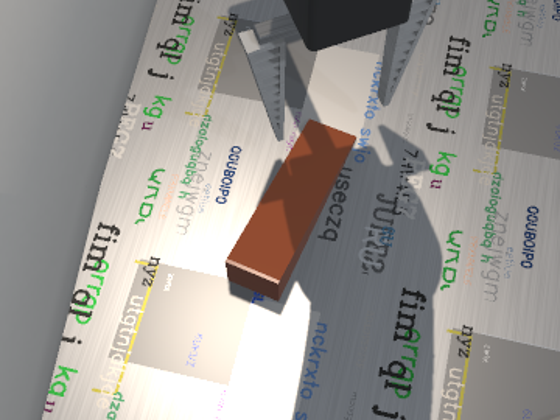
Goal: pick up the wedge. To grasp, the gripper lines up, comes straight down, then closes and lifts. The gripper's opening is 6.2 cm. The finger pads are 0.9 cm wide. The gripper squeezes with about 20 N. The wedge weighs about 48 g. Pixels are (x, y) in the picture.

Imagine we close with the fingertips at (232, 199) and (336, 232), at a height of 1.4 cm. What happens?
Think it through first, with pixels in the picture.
Way in: clear.
The fingers overlap it by 0.5 cm from their tips.
Width at the pads: 3.1 cm
Once gripped, the pads press on it about 5° from head-on.
Weight: about 48 g
Center of mass: (283, 221), 0.1 cm horizontally from the middle of where it's gripped
The pads can hold that.
Answer: It's held firmly, and lifts cleanly.
